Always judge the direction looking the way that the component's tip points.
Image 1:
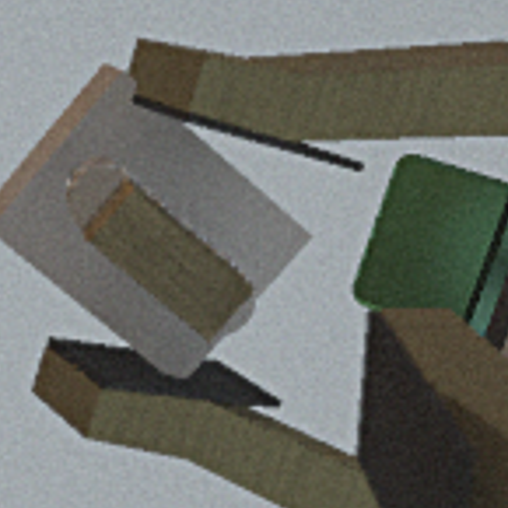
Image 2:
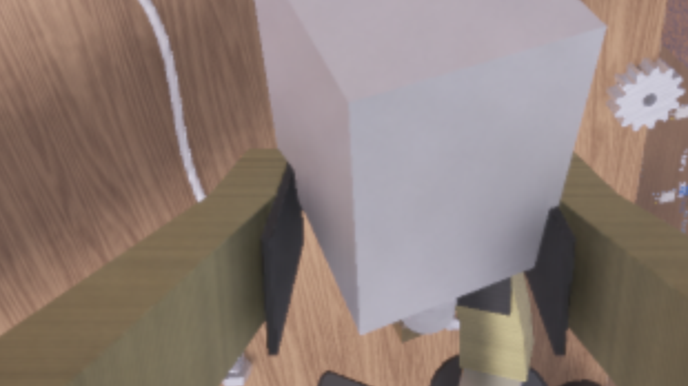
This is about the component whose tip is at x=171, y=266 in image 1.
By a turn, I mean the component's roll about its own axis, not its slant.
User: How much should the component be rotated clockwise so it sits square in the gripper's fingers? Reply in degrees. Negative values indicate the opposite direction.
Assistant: +24

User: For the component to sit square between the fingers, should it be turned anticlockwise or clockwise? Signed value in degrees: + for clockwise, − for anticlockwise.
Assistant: +24
